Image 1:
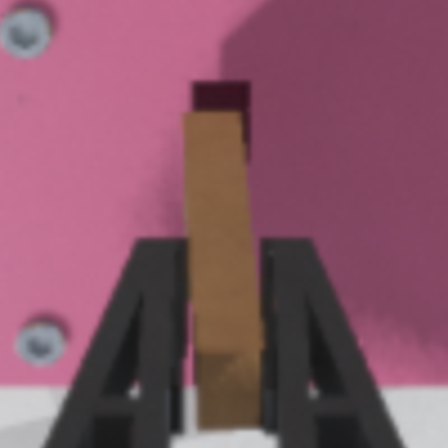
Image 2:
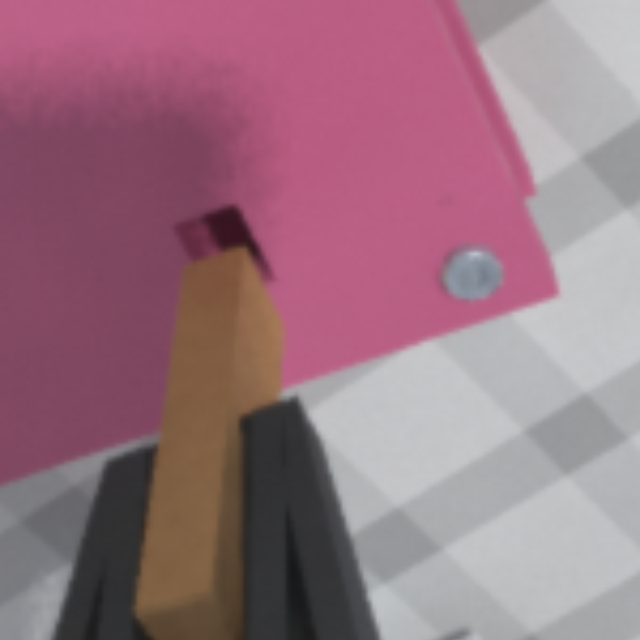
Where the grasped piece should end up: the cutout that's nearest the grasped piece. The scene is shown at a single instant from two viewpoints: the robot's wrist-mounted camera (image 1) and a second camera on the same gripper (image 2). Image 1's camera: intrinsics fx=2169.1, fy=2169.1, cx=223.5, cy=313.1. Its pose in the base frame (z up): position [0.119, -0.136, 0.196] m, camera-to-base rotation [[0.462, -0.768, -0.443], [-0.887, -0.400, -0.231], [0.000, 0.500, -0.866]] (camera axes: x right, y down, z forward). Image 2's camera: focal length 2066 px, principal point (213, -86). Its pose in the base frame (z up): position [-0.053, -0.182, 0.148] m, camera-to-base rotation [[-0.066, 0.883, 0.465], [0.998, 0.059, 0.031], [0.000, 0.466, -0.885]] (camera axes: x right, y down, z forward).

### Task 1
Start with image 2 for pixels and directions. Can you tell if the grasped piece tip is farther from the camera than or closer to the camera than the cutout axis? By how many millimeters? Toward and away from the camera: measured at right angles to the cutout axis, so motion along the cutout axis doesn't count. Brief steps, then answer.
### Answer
Image 2: tip at (234, 293), cutout at (225, 253)
Image 1: tip at (210, 149), cutout at (220, 121)
Let g be the gap along the axis, d the offset away from image 2's camera, and s the offset to the right in image 2
s ≈ 0.7 mm
In image 2 it looks 3.0 mm out along the axis: 0.6 g + 0.8 d = 3.0
In image 1 it looks 2.4 mm out along the axis: 0.42 g - 0.84 d - 0.35 s = 2.4
Solving: g = 5.5 mm, d = -0.4 mm
Answer: 0.4 mm closer

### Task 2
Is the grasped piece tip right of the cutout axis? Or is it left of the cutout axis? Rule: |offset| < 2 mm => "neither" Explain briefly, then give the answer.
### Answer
Tip at (234, 293), cutout at (225, 253)
Gap along the axis ≈ 5.5 mm
Pushed straight in, it lands at (233, 248)
Its miss has a component of 9.0 px right
Scale that way ≈ 12.83 px/mm
Offset = 9.0 / 12.83 = 0.7 mm
Answer: neither

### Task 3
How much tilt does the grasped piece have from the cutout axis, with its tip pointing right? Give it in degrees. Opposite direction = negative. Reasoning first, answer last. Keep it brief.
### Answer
Tip at (234, 293)
30 mm back along its center line: (206, 575)
If it were straight, that would be at (238, 594)
The difference has a component of 32.5 px left
At about 15.99 px/mm, that's 32.5 / 15.99 = 2.0 mm
Its tail end leans asin(2.0 / 30) = 4° that way, so its tip points right
Answer: 4

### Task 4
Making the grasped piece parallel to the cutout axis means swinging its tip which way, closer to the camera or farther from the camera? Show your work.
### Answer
If it were straight, the grasped piece would be seen about 38° from end-on
It's seen about 36° from end-on
Its tail end leans 38 - 36 = 2° closer to the camera, so its tip points farther from the camera
Answer: Closer
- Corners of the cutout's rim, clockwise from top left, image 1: (189, 80), (250, 80), (250, 162), (190, 162)
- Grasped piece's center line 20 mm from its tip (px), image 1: (220, 273)
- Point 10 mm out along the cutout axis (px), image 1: (220, 170)
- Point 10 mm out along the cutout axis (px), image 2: (225, 336)
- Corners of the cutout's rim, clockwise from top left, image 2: (171, 225), (236, 202), (277, 280), (214, 302)
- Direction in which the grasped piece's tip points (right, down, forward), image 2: [0.07, -0.42, 0.90]
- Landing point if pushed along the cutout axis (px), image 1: (211, 122)
